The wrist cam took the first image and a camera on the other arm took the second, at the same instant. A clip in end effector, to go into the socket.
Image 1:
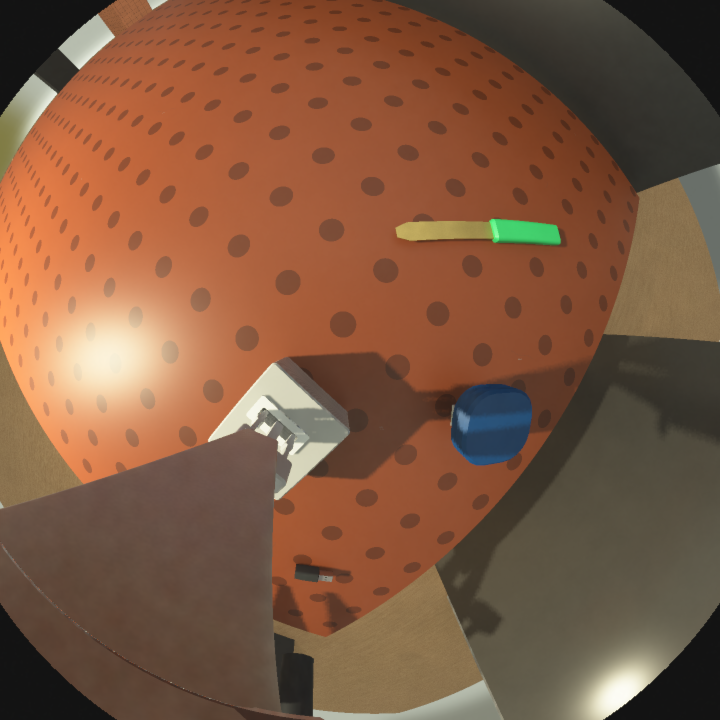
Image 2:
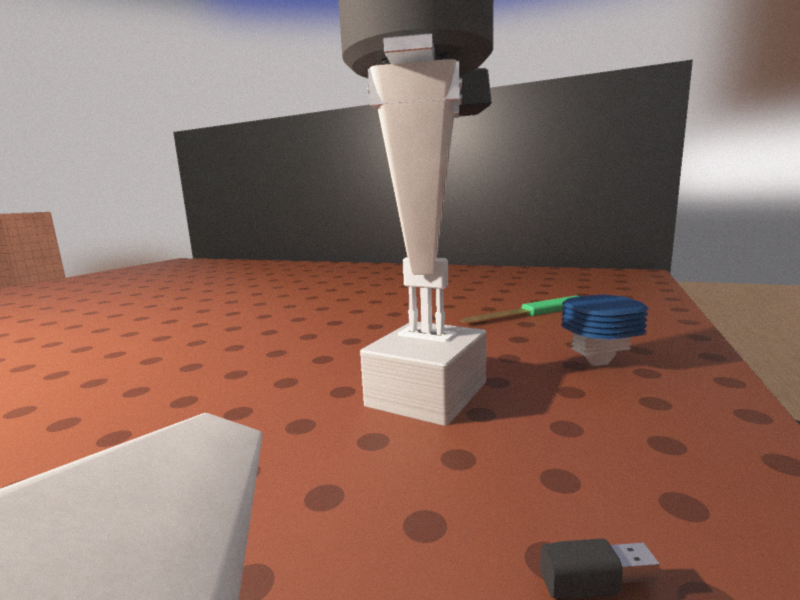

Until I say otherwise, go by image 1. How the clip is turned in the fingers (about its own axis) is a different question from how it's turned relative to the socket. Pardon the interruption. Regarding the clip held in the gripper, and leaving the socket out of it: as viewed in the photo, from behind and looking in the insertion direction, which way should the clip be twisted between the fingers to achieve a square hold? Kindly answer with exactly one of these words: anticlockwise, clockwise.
anticlockwise
